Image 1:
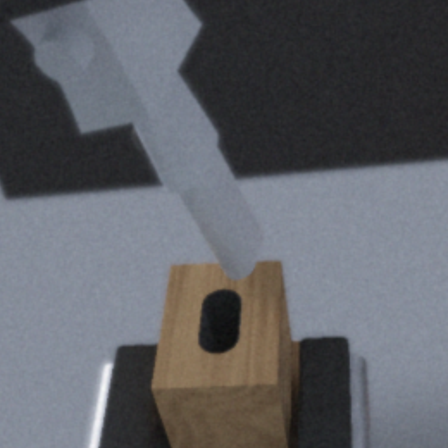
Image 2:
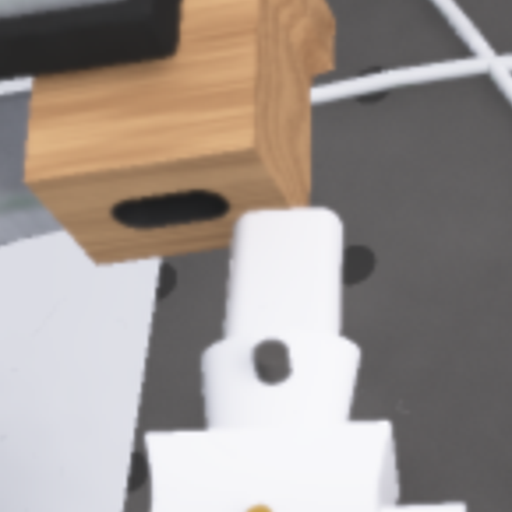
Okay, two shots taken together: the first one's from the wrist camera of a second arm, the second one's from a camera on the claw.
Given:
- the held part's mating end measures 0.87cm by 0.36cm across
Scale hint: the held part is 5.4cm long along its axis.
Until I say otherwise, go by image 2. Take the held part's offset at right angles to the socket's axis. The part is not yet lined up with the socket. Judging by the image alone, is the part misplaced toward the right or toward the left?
Toward the right
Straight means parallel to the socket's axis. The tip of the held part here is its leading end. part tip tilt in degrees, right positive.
2
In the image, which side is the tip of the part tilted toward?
Right
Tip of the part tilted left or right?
Right
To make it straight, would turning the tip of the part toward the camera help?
Yes
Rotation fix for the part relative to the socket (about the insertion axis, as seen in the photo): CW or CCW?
CCW
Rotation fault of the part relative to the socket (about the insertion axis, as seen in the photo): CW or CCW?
CW
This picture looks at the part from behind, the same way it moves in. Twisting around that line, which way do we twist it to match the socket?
Counterclockwise.
